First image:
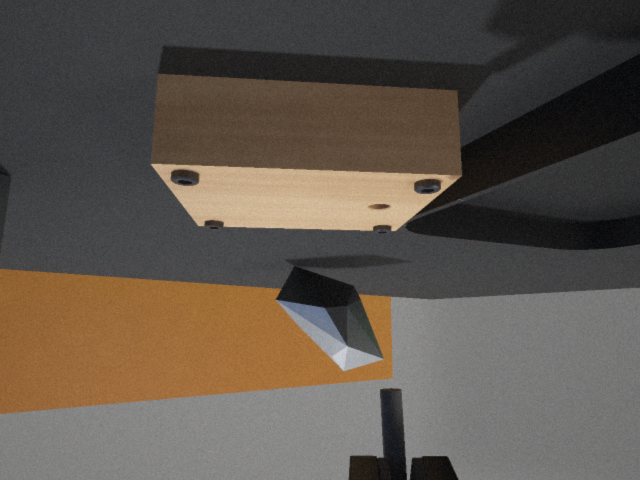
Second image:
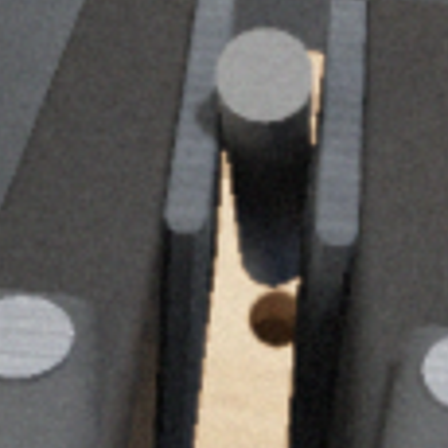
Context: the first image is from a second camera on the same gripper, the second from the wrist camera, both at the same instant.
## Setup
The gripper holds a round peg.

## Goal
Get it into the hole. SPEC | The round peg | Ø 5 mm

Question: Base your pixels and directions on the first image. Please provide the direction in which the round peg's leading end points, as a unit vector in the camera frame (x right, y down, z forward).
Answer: [-0.03, -0.98, 0.19]

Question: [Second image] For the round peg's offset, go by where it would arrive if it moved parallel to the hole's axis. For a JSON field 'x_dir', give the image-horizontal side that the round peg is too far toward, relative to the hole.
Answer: left

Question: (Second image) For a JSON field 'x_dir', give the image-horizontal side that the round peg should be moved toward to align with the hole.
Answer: right

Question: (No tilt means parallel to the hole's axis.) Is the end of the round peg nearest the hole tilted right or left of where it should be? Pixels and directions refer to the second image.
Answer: right

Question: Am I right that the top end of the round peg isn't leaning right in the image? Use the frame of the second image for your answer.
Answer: Yes

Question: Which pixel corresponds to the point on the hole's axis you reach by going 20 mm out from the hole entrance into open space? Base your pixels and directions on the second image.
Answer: (284, 278)

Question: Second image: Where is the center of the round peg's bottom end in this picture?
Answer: (273, 254)

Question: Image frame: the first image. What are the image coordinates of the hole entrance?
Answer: (379, 207)

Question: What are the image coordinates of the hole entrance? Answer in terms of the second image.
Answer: (277, 318)

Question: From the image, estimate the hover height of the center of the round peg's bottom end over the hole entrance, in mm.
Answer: 45

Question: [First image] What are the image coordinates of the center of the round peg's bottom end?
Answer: (390, 389)

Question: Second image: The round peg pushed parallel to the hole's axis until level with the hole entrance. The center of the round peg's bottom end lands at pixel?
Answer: (260, 351)

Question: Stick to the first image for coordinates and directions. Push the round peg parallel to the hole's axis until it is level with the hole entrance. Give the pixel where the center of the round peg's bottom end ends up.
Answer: (386, 203)

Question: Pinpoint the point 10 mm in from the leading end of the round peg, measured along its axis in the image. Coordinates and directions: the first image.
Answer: (393, 435)

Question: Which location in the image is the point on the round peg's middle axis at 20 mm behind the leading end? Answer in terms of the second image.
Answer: (270, 186)

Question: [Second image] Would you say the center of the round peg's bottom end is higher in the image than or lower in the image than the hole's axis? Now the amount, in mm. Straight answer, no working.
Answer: 3 mm lower

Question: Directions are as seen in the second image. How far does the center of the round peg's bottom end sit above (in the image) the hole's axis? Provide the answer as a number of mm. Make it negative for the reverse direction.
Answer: -3
